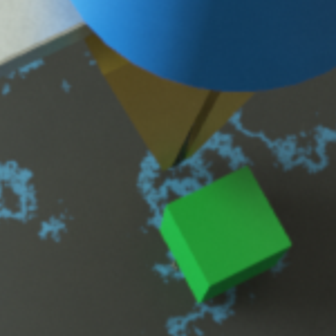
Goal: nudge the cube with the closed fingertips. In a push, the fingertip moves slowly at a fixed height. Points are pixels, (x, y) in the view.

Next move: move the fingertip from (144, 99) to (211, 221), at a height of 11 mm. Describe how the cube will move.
It slides along with almost no turn.
